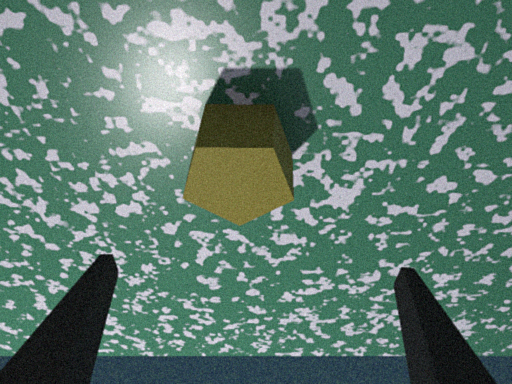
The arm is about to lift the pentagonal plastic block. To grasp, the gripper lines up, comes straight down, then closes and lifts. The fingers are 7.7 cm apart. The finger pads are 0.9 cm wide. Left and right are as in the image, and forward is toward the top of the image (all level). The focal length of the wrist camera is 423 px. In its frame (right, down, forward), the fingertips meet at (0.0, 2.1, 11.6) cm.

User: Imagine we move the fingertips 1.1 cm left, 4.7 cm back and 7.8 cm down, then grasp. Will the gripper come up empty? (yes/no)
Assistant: yes

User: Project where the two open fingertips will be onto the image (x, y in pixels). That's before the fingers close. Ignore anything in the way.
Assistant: (158, 186) and (317, 193)

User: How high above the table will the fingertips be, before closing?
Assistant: 0.5 cm

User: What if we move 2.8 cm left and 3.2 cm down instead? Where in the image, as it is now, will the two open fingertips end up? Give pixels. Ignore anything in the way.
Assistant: (57, 180) and (291, 190)

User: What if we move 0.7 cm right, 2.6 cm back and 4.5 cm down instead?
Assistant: (180, 205) and (376, 214)

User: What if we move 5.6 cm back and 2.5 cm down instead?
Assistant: (164, 292) and (352, 301)

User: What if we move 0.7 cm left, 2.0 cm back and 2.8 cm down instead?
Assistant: (130, 229) and (347, 239)

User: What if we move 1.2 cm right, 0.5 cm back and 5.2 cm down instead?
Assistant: (188, 155) and (398, 164)

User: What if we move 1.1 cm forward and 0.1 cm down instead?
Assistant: (107, 234) and (406, 247)
